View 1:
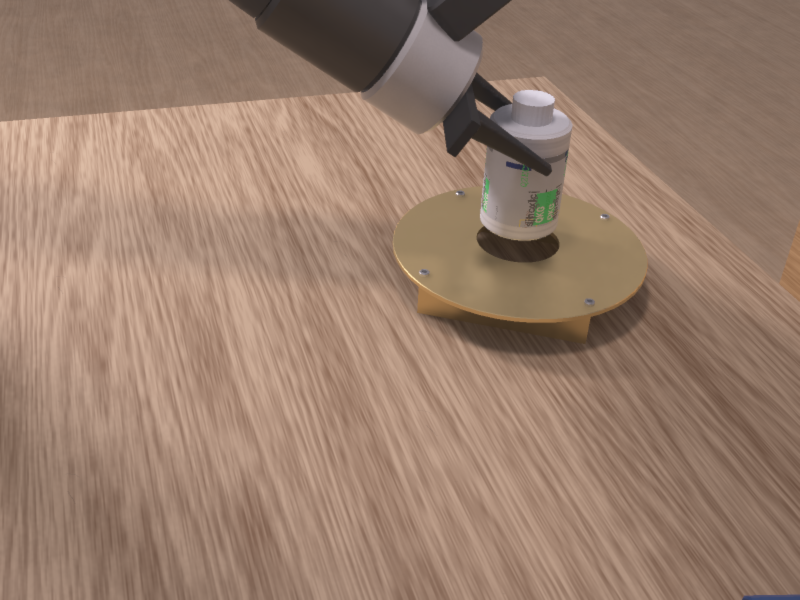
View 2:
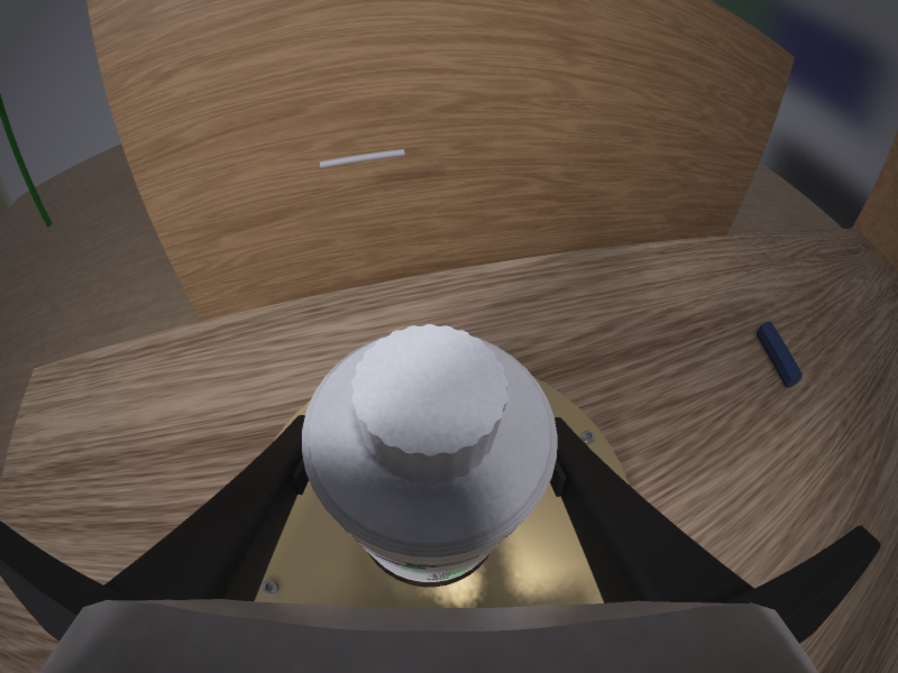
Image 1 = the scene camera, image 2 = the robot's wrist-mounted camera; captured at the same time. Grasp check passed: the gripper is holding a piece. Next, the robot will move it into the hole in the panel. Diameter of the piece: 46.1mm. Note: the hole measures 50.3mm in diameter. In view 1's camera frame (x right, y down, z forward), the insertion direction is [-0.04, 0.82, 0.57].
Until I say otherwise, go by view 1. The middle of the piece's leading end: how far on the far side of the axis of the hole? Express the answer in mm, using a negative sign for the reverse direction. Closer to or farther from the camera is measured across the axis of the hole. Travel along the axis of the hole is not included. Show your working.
View 1: bottom at (518, 222), hole at (517, 240)
View 2: bottom at (429, 514), hole at (429, 519)
Let g be the gap along the axis, d the offset away from view 1's camera, and s the offset to the right in view 1
s ≈ -1.2 mm
In view 1 it looks 10.7 mm out along the axis: 0.86 g + 0.51 d = 10.7
In view 2 it looks 0.0 mm across the axis (right is positive): -0.98 d + 0.2 s = 0.0
Solving: g = 12.6 mm, d = -0.2 mm
=> -0.2
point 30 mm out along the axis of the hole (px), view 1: (523, 196)
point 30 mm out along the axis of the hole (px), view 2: (429, 496)
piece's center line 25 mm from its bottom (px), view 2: (429, 492)
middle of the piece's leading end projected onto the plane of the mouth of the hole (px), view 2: (429, 522)
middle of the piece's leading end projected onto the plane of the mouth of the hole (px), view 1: (515, 240)
